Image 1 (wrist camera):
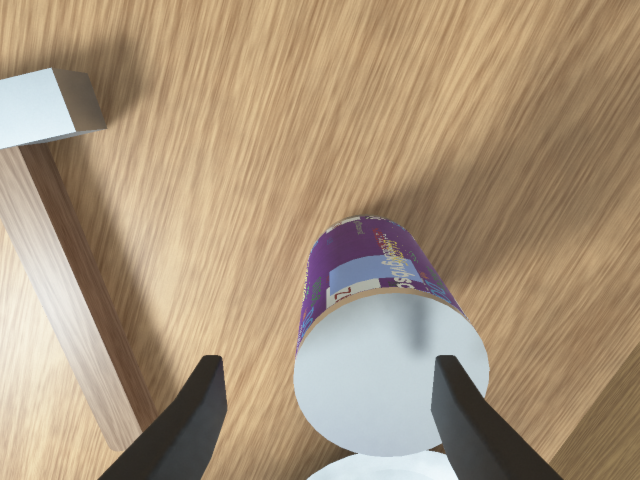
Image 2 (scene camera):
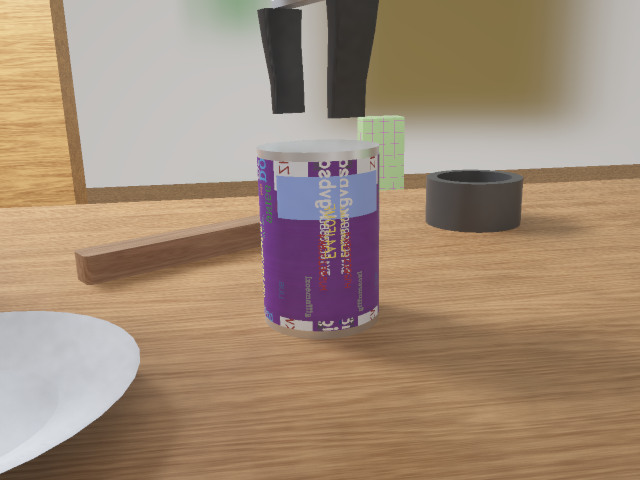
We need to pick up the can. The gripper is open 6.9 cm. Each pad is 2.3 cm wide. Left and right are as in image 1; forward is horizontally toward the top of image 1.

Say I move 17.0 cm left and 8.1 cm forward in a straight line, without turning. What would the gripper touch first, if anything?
Nothing
